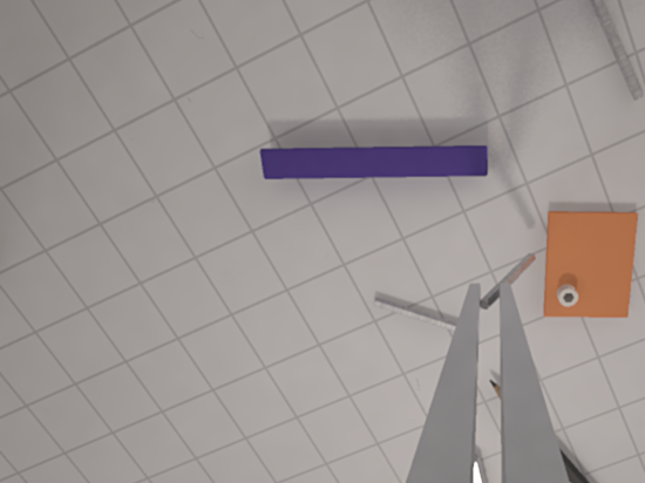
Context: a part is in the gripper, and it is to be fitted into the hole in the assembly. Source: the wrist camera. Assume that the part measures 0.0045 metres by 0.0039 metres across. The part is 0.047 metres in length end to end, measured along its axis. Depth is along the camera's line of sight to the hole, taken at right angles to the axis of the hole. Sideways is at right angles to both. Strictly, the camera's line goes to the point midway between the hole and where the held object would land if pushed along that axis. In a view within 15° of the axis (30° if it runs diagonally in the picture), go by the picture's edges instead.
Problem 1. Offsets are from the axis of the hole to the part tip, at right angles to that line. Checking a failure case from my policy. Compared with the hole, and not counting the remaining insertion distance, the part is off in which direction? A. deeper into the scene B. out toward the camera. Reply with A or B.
B
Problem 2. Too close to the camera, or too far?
Too close.
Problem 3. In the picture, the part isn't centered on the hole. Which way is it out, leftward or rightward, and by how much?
Leftward, 8 mm
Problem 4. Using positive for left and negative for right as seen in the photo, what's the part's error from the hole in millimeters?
+8 mm
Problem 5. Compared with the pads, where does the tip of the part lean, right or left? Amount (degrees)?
25.2° right
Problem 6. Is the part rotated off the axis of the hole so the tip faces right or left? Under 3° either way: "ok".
Right
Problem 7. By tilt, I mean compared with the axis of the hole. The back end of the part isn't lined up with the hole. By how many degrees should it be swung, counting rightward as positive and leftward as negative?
+27.0°
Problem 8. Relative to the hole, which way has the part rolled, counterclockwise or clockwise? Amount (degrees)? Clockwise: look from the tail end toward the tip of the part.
Unclear from this view: probably between 6.0° clockwise and 23.0° counterclockwise. A closer look or another angle would help.
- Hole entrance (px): [568, 297]
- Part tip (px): [531, 257]
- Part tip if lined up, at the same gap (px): [569, 299]
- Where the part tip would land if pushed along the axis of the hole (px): [531, 256]
